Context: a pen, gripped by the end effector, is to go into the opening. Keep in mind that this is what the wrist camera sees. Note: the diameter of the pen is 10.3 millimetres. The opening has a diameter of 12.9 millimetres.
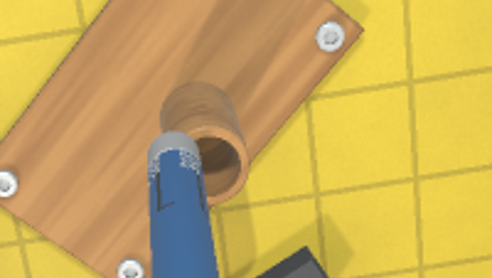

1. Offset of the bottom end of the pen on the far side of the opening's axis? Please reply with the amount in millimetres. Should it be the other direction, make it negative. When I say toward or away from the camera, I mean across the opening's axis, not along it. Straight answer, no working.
-4
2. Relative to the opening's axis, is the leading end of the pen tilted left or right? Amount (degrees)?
1° right
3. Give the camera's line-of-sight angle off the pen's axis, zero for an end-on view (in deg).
17
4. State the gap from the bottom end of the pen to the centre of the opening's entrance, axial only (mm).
0
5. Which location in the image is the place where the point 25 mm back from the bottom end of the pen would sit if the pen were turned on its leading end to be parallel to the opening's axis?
(181, 203)
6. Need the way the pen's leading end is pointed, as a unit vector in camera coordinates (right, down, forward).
[-0.04, -0.44, 0.90]
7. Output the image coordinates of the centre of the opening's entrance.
(209, 167)
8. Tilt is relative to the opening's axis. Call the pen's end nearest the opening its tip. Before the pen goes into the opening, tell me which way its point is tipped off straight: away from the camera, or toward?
Away
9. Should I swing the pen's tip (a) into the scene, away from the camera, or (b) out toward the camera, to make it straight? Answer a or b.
b
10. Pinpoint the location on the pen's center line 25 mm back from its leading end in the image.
(177, 196)
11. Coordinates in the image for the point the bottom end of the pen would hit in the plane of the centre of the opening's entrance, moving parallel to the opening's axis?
(173, 154)
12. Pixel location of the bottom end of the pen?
(173, 155)
